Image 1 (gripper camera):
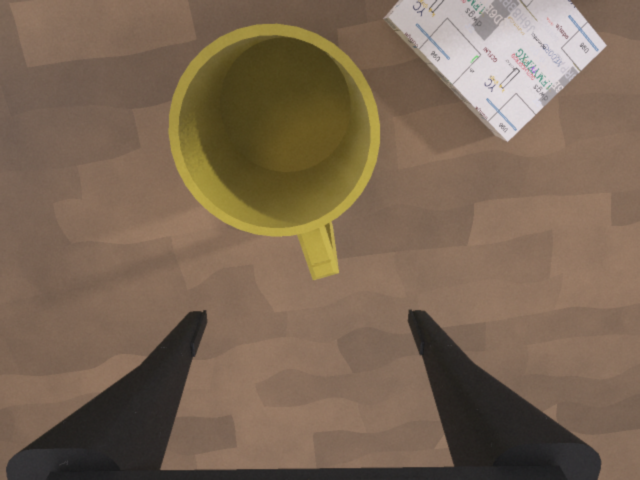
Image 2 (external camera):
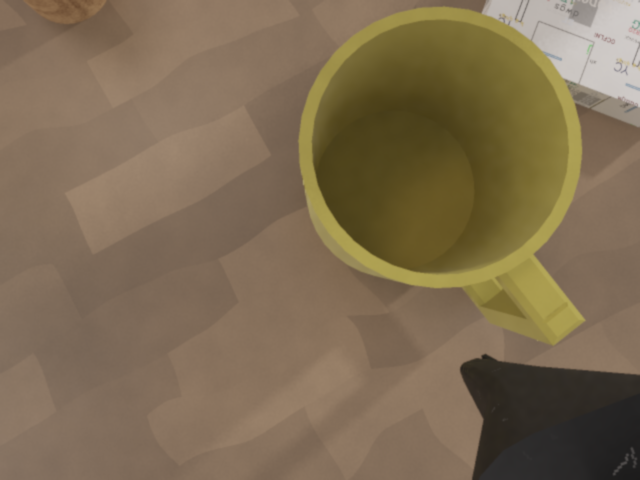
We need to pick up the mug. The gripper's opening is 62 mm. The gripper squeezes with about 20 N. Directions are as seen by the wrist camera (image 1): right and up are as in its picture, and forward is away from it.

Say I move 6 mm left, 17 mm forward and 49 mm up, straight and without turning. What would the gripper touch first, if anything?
Nothing
